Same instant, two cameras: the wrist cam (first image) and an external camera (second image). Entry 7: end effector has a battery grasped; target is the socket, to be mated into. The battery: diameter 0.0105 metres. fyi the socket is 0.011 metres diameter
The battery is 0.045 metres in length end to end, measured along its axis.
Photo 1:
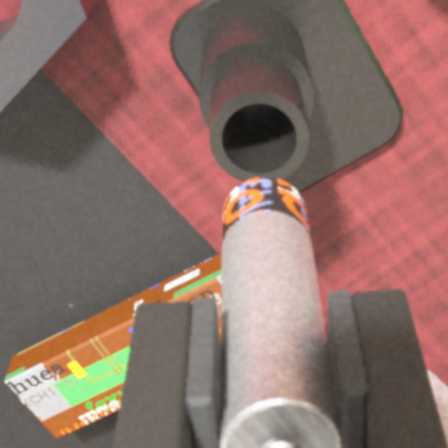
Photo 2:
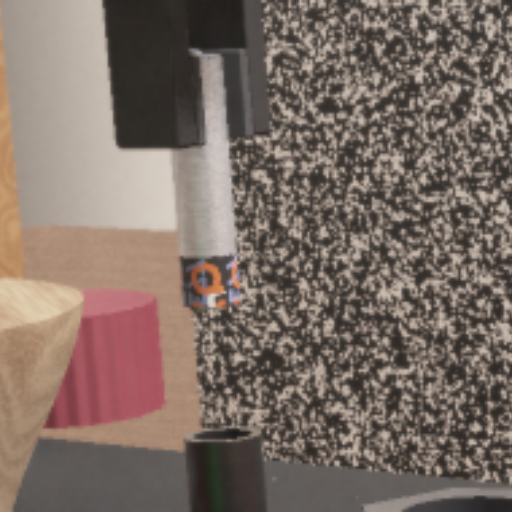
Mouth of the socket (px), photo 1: [259, 139]
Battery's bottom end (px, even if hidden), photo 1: [264, 214]
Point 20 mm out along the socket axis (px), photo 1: [263, 199]
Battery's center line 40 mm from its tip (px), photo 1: [279, 421]
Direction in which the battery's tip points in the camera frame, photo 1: [-0.10, -0.52, 0.85]
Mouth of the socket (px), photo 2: [222, 434]
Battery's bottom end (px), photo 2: [211, 305]
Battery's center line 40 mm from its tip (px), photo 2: [194, 79]
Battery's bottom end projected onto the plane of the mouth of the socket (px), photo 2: [222, 434]
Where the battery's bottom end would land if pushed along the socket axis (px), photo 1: [259, 140]
